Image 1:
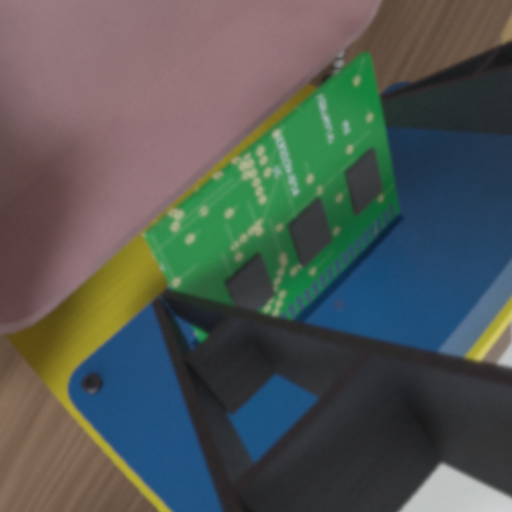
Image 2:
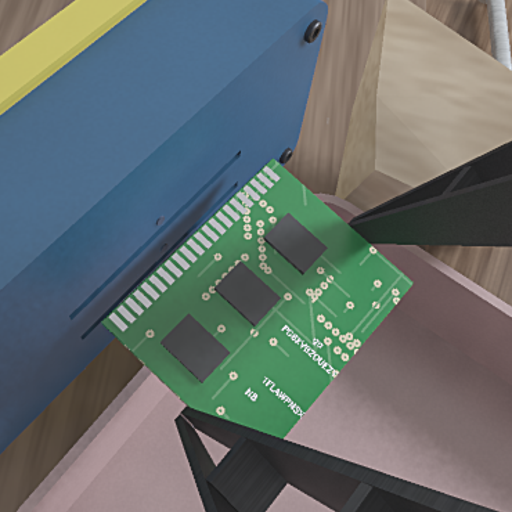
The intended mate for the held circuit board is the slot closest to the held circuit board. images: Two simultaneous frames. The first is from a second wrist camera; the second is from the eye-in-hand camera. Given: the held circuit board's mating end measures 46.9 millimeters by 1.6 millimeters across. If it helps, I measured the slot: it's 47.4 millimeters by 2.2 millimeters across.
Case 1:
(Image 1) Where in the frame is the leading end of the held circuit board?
[316, 291]
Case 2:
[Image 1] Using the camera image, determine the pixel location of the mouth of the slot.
[324, 294]
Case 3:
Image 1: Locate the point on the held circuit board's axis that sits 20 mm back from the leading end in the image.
[292, 214]
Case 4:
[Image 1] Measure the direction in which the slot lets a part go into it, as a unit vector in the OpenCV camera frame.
[0.20, 0.66, 0.72]
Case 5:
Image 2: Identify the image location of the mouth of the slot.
[160, 230]
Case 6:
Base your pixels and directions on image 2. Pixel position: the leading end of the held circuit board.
[191, 235]
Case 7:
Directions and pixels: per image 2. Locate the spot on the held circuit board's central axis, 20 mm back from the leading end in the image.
[270, 308]
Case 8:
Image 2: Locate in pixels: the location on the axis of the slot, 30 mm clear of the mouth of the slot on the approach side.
[285, 328]
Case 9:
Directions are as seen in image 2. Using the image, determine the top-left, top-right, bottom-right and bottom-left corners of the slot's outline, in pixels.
[68, 316], [240, 149], [240, 156], [71, 320]
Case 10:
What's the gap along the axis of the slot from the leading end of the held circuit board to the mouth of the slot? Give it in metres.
0.006 m
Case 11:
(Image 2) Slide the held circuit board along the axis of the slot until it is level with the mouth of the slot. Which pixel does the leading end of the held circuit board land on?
[169, 218]
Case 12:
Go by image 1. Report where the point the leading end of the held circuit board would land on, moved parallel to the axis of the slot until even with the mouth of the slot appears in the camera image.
[318, 307]
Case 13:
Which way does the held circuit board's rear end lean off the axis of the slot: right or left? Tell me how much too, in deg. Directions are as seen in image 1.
6° left
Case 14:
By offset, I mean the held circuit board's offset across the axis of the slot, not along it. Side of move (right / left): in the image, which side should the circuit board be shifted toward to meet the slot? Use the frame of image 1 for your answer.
Right
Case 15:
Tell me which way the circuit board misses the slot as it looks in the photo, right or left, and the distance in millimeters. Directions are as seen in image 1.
Left, 1 millimeter
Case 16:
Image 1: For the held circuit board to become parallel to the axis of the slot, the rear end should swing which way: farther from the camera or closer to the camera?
Closer
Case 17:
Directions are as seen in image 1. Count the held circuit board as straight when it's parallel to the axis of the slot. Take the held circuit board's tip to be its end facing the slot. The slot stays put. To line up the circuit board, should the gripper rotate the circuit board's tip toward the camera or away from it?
Rotate the tip 8° away from the camera.
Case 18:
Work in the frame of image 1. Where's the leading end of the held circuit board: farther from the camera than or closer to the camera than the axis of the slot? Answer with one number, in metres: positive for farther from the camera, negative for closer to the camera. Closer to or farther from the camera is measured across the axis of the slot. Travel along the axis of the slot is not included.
-0.002
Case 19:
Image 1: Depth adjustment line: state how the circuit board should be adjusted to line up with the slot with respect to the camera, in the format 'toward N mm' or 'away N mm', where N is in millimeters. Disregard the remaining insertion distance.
away 2 mm
